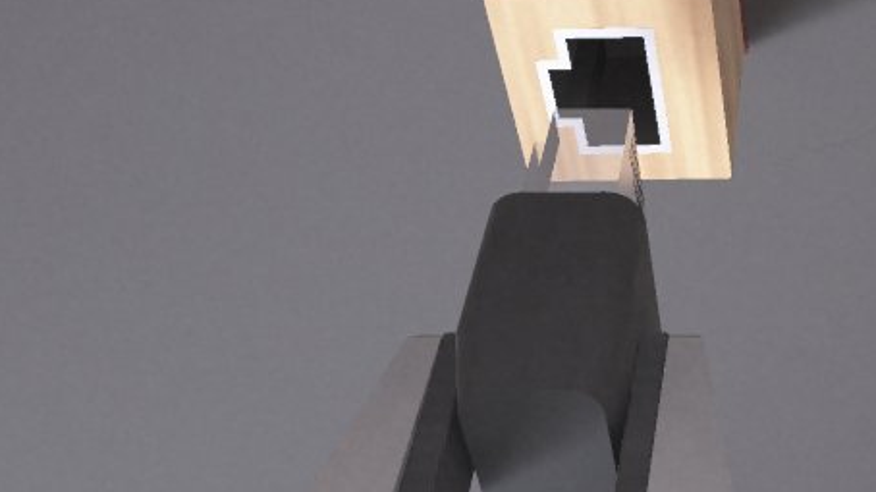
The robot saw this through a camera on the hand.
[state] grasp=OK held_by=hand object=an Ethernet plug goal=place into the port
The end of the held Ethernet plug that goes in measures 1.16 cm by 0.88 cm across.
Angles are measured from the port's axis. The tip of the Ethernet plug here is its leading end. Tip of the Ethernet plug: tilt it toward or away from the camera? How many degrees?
Toward, 2°
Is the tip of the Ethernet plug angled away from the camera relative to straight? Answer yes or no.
yes
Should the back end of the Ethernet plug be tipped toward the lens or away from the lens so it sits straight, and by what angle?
Away from the lens, 2°
